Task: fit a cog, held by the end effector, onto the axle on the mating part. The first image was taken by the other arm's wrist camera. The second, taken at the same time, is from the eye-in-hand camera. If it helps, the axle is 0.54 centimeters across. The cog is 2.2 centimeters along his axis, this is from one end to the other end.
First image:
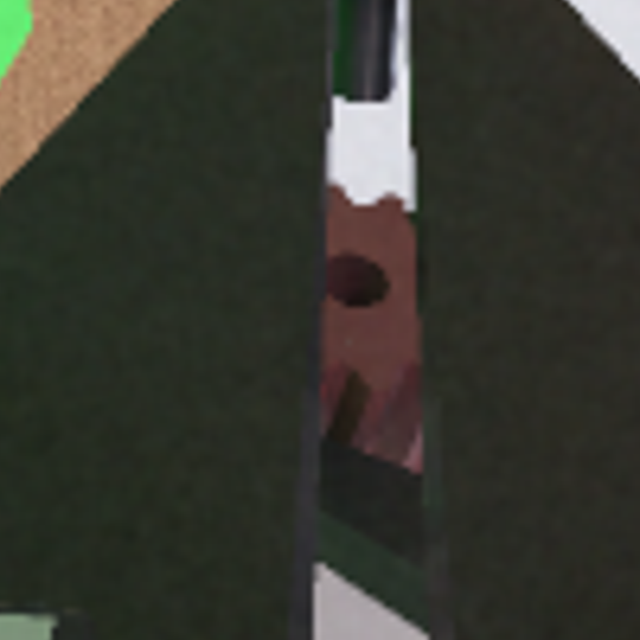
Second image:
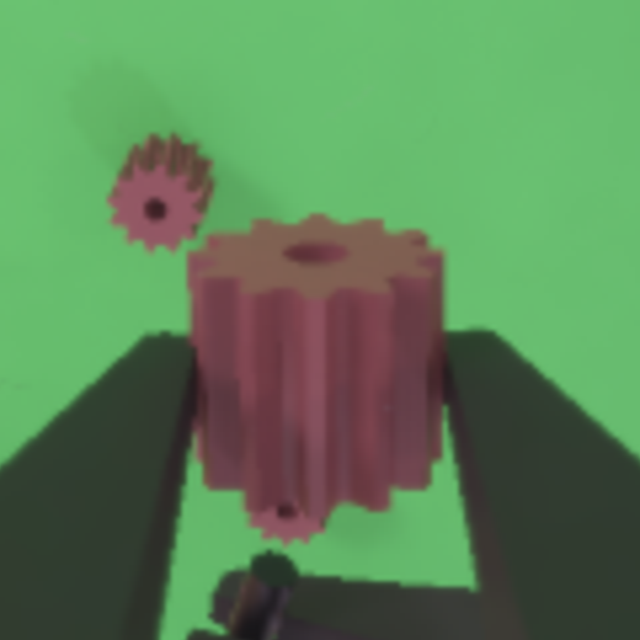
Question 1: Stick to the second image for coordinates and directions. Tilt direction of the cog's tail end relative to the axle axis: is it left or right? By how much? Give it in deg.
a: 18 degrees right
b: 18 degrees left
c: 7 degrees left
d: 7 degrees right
b
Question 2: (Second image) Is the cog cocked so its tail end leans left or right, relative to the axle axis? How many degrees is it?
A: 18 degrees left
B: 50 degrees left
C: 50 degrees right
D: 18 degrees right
A
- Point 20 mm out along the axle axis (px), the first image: [349, 301]
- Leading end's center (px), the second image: [318, 459]
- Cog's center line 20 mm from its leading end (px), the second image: [316, 272]
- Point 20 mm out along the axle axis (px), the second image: [322, 439]
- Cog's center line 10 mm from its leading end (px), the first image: [329, 351]
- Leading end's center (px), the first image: [353, 280]
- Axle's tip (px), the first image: [362, 91]
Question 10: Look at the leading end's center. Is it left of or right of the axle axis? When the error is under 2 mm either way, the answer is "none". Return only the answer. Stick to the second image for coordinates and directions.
none
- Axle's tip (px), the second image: [274, 568]
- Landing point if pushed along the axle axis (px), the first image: [364, 93]
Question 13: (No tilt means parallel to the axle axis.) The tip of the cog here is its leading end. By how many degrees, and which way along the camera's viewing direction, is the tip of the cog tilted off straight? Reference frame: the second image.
12° toward the camera
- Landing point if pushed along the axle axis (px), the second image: [276, 571]
